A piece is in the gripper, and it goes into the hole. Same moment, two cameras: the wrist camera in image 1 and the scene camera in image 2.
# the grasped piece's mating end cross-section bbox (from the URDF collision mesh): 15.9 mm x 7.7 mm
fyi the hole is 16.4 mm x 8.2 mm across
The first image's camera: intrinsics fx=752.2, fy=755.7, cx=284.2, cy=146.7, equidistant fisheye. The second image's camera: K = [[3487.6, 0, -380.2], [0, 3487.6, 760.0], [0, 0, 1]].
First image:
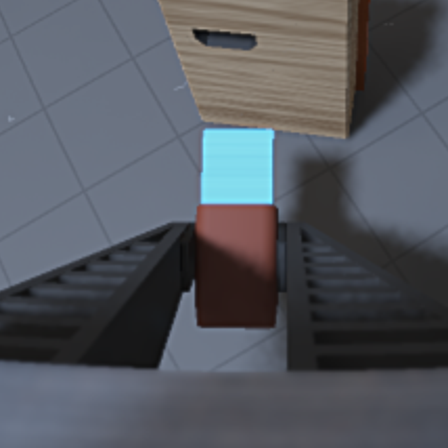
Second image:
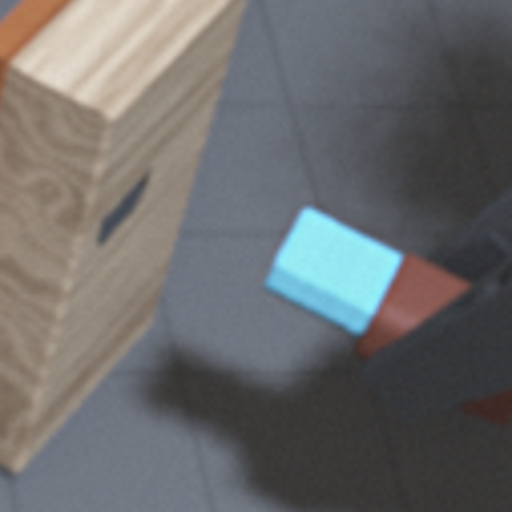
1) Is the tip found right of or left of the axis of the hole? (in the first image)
right

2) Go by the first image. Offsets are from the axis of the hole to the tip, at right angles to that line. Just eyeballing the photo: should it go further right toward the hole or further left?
It should go further left.

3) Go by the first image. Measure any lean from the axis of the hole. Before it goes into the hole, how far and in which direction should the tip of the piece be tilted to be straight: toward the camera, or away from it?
5° away from the camera

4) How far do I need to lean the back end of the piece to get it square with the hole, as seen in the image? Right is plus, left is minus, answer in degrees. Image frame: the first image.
-10°

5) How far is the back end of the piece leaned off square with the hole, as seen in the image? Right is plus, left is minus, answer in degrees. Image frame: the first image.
10°
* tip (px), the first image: [239, 134]
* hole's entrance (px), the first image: [225, 40]
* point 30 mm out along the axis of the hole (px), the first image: [200, 148]
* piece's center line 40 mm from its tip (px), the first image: [236, 305]
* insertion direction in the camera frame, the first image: [0.16, -0.91, 0.39]
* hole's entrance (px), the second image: [122, 211]
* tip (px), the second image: [281, 252]
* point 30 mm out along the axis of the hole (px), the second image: [280, 296]
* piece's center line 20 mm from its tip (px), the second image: [391, 309]
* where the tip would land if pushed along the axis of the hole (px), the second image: [148, 181]
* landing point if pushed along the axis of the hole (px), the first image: [258, 42]

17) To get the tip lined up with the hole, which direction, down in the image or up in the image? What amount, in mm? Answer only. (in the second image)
down, 6.2 mm

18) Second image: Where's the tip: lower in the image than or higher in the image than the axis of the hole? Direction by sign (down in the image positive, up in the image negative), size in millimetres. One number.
-6.2

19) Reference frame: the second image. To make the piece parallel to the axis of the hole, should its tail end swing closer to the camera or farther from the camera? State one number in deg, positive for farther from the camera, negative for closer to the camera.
-11

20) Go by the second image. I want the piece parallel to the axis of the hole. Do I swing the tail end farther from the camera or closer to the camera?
closer
